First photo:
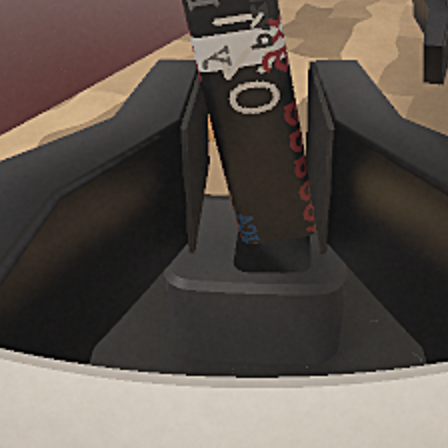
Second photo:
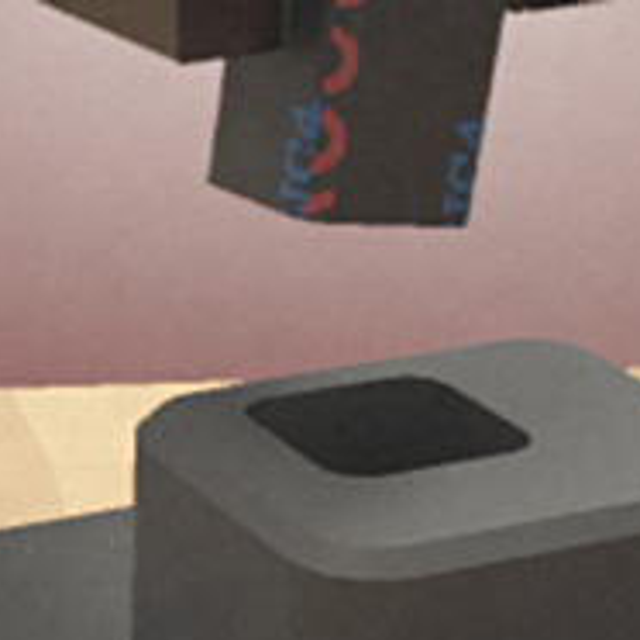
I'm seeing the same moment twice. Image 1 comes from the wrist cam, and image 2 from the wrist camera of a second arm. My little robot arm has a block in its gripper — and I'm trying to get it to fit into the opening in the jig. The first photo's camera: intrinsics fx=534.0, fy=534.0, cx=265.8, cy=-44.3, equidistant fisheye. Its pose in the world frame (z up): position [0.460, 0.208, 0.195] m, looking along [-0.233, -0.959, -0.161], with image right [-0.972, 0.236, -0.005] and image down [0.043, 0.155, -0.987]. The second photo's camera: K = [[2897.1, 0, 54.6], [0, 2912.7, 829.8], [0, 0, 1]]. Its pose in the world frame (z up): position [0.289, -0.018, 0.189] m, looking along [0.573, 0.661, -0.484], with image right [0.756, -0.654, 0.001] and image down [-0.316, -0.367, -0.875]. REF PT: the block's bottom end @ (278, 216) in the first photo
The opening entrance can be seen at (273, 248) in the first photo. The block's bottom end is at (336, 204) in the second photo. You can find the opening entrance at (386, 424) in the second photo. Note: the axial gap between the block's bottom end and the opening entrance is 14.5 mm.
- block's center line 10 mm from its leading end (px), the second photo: (358, 60)
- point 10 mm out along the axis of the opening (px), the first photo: (273, 214)
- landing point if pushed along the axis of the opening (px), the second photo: (326, 397)
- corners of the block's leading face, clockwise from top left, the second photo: (193, 179), (363, 185), (481, 229), (305, 224)
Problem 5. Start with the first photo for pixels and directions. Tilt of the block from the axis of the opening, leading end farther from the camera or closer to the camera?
farther
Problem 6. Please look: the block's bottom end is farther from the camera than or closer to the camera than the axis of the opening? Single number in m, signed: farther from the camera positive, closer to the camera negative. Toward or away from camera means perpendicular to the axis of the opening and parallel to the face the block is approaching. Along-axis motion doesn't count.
-0.007
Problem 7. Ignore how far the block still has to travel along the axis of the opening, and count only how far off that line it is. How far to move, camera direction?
7 mm away from the camera.
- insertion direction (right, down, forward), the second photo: [0.00, 0.87, 0.48]
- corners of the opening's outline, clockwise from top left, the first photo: (238, 225), (309, 226), (311, 273), (231, 271)
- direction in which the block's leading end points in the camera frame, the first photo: [0.17, 0.96, 0.21]
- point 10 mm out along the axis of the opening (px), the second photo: (394, 290)
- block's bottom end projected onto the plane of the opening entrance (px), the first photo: (277, 267)
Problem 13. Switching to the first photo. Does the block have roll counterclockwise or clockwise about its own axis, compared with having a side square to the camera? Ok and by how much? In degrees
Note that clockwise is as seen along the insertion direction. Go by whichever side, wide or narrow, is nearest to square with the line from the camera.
6 deg clockwise
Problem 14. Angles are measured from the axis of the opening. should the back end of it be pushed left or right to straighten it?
right
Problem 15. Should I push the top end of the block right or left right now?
Right
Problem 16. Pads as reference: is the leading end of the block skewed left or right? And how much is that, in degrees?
10 deg right
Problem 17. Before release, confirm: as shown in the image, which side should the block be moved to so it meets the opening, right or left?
Left
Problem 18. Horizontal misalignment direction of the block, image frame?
right
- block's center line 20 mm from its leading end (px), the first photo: (260, 136)
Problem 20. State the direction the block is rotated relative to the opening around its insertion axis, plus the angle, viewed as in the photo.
counterclockwise, 3°
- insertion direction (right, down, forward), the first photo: [0.01, 0.99, 0.16]
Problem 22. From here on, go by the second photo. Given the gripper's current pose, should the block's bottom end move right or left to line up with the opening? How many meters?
0.004 m right
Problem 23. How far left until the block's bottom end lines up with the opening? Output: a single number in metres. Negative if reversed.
-0.004
